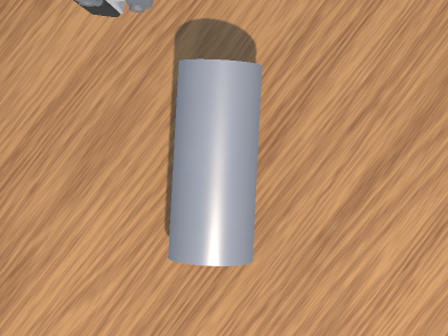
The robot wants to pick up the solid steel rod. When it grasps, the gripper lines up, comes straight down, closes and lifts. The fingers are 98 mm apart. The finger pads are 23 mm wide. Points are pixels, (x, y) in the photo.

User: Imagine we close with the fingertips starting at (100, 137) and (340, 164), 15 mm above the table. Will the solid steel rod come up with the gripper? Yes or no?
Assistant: Yes
